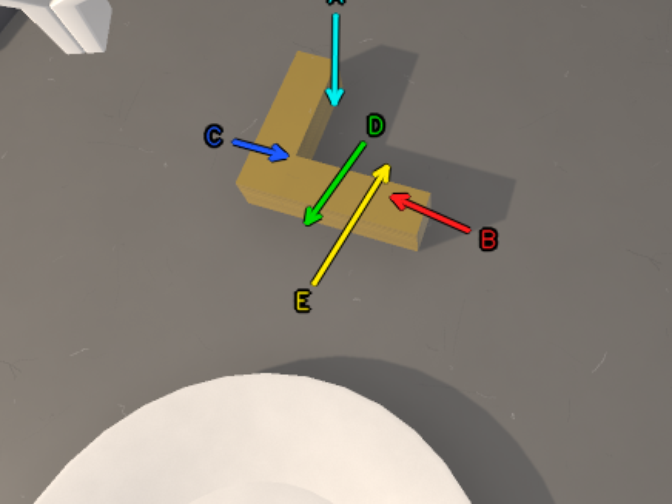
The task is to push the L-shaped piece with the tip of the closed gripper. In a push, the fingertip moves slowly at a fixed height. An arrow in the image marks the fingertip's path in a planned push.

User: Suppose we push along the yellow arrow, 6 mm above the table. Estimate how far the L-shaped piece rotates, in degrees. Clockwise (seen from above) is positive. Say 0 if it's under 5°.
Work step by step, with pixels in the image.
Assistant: The push goes from [314, 283] to [387, 167].
In the image, it goes mostly up.
The center of mass is at [322, 163]. Projected to the push's height, it's at [324, 170].
The push's line passes right of the center of mass.
Pushing up, right of the center of mass, turns it counterclockwise.
Answer: -42
